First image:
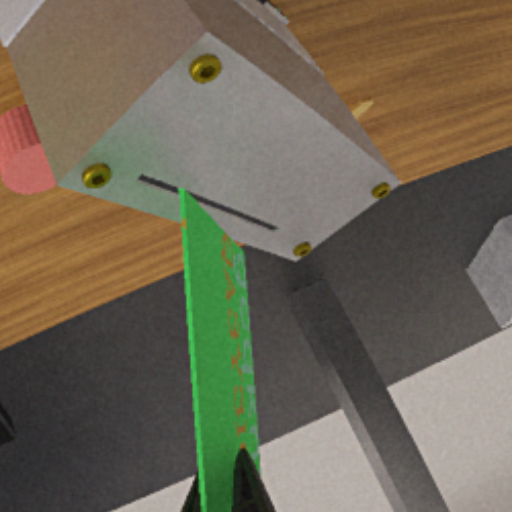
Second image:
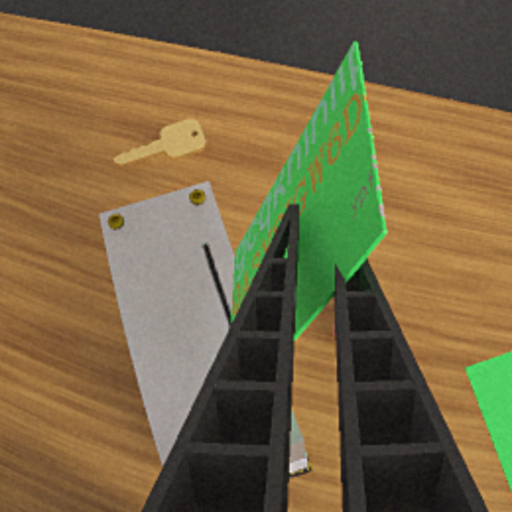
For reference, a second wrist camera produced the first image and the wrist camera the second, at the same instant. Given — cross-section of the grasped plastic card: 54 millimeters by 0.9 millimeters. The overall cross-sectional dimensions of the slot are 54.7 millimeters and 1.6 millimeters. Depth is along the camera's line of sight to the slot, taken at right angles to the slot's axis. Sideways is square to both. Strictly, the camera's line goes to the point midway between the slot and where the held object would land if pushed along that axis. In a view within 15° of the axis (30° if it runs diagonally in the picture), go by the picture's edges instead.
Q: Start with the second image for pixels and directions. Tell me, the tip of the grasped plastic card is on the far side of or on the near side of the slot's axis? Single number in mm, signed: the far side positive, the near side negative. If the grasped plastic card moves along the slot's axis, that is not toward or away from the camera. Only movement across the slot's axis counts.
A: -5.3
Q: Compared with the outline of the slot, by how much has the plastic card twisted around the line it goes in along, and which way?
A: Clockwise, 21°.
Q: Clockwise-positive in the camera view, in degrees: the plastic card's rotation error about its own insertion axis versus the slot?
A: 21°
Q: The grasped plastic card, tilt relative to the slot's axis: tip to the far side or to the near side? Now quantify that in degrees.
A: 1° to the near side
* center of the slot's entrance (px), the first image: (218, 207)
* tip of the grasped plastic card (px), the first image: (217, 225)
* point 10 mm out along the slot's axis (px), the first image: (236, 240)
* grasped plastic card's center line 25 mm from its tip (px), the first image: (225, 336)
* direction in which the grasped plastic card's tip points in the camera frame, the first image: [-0.07, -1.00, 0.06]
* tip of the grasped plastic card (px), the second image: (232, 326)
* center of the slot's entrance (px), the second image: (229, 318)
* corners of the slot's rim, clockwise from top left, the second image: (203, 246), (207, 245), (260, 396), (255, 398)
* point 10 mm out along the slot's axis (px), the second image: (225, 306)
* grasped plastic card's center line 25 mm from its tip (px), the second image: (260, 283)
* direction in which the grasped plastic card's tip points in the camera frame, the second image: [-0.40, 0.70, 0.60]
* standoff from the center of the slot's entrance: 6.9 mm
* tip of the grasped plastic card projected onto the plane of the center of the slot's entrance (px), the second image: (234, 333)
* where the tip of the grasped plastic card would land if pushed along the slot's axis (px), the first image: (205, 202)
